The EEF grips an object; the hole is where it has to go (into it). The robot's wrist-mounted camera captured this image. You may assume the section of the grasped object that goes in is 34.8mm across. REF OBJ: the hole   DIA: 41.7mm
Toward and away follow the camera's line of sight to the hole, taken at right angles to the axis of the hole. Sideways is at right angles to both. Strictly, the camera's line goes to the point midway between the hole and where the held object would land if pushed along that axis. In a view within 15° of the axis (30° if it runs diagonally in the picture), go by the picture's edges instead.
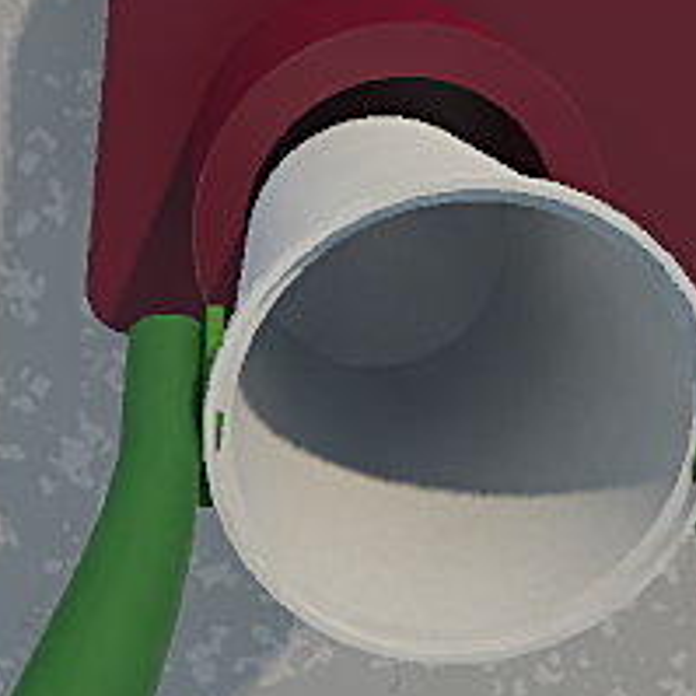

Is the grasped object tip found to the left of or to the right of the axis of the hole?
left

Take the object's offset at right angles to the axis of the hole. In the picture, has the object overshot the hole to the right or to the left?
It has overshot to the left.

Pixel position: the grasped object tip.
x=378, y=247

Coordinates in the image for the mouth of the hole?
x=400, y=233

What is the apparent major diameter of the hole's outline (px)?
317

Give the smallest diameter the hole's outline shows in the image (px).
298

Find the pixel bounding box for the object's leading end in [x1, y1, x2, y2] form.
[247, 117, 509, 370]

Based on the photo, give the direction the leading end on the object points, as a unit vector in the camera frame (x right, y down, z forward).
[-0.03, -0.32, 0.95]

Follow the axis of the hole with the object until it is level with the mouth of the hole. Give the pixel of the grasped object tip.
x=377, y=245
